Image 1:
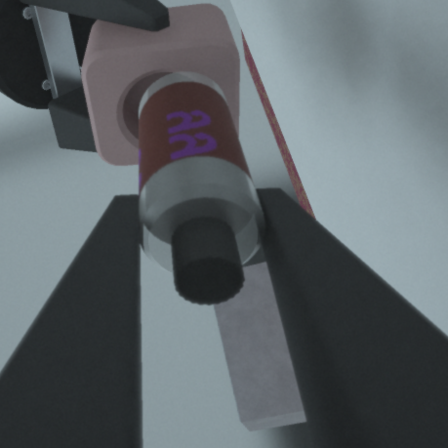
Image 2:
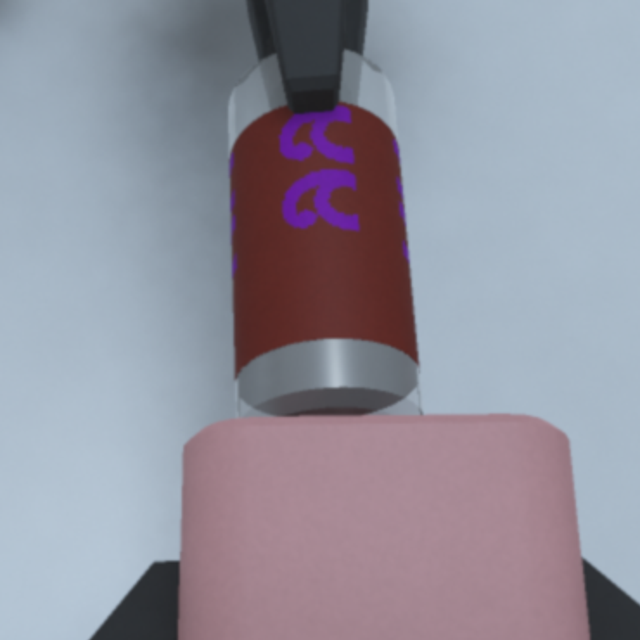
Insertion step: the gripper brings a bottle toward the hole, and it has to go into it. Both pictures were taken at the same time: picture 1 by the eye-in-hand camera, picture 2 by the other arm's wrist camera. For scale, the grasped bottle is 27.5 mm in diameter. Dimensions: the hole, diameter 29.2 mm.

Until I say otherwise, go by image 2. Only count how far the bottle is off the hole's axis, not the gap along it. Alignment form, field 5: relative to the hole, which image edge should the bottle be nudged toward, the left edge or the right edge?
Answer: Right edge
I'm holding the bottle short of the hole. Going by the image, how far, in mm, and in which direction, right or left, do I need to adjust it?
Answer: 6.3 mm, right
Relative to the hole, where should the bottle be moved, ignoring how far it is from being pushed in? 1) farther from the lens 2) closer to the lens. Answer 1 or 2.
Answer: 2
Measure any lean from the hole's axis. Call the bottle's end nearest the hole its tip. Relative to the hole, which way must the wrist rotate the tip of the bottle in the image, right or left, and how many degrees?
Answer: Left, 2 degrees
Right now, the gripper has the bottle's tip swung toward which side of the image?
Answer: Right
